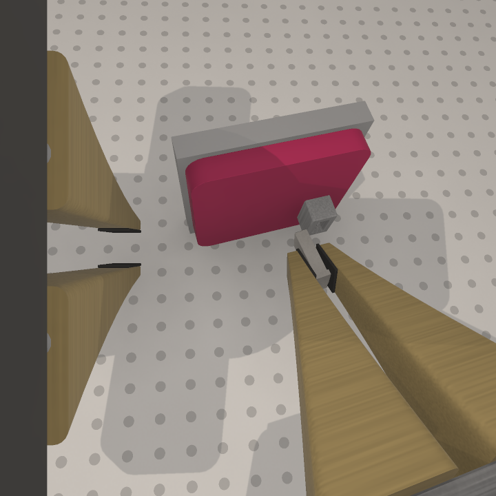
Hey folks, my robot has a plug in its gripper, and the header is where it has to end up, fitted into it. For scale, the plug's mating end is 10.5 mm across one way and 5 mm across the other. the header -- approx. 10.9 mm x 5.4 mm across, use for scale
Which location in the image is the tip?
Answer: (299, 237)
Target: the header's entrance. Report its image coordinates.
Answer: (320, 226)
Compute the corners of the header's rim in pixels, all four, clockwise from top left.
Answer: (317, 222), (329, 219), (322, 230), (311, 233)
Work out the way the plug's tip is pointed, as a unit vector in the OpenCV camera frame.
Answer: [-0.32, -0.82, 0.48]
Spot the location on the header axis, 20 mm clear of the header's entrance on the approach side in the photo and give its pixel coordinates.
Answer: (337, 271)
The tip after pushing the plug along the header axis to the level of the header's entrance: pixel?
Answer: (296, 227)
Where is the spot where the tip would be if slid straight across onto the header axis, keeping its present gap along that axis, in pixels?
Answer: (323, 236)
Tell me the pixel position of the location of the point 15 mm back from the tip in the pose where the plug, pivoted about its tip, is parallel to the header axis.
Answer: (312, 272)
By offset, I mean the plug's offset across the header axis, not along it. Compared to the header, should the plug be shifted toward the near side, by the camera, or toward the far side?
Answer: Toward the far side, 9.4 mm.
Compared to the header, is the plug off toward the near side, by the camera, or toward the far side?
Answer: Toward the near side, 9.4 mm.
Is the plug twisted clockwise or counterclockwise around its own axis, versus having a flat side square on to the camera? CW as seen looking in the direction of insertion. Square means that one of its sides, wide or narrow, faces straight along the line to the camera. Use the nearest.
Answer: clockwise
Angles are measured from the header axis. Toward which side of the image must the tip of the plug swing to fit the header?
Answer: Right
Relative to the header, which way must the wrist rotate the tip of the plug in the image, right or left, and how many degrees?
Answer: Right, 6 degrees
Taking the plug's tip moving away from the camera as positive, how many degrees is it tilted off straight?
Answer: 9°
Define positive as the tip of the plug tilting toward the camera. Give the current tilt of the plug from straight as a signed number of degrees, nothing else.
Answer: -9
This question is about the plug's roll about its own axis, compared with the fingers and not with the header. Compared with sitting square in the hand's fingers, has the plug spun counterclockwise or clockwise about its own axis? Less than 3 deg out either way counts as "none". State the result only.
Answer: counterclockwise
